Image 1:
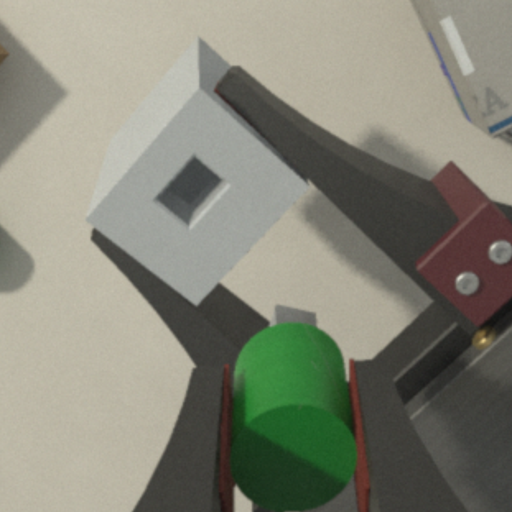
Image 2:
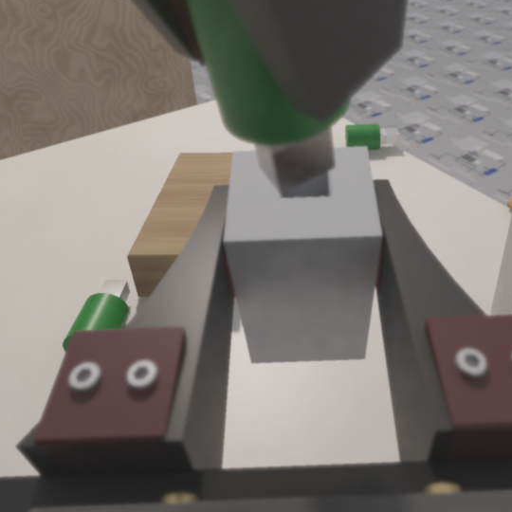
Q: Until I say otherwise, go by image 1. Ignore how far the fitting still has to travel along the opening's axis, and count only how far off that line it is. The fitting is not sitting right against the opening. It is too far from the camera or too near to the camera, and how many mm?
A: Too far from the camera, by 16.6 mm.

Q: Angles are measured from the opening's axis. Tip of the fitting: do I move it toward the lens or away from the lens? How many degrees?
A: Away from the lens, 2.7°

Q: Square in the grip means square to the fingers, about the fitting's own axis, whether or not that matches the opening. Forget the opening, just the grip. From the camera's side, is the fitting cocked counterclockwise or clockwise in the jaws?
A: clockwise

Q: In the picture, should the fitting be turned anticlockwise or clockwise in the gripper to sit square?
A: anticlockwise

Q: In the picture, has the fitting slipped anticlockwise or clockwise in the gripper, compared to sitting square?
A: clockwise

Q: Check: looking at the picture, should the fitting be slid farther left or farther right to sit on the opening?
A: Farther left

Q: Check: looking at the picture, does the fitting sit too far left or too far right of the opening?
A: Too far right

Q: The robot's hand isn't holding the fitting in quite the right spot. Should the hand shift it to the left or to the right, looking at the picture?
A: It should shift it to the left.

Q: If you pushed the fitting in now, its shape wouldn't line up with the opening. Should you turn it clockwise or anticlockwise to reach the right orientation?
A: Turn it clockwise.

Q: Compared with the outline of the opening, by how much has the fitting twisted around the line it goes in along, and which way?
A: Anticlockwise, 28.4°.

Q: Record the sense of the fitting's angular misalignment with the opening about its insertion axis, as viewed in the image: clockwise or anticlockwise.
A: anticlockwise

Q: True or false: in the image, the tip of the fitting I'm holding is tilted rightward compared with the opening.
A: True

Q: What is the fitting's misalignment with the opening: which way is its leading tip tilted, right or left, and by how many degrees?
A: Right, 4.3 degrees

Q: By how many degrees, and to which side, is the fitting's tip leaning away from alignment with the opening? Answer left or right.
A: 4.3 degrees, right
